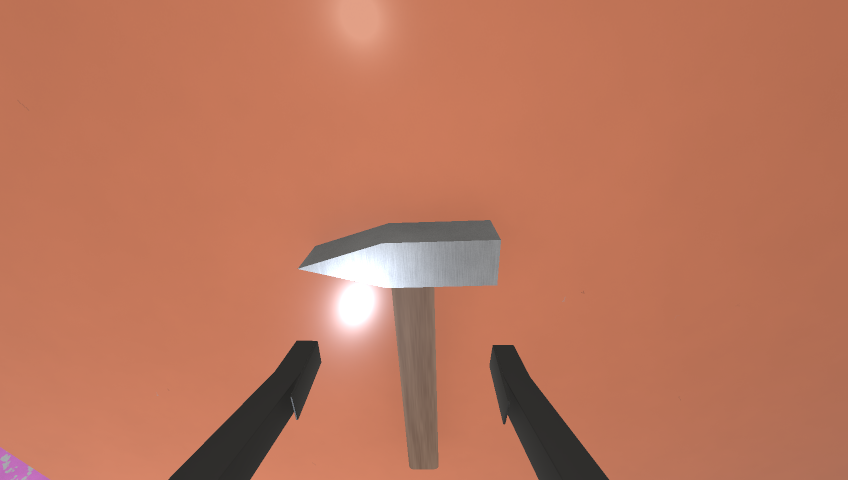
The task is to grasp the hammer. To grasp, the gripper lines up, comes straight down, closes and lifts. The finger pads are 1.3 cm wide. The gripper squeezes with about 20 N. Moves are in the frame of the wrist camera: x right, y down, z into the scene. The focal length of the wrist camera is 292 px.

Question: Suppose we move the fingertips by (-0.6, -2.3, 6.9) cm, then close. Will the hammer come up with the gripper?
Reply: Yes.
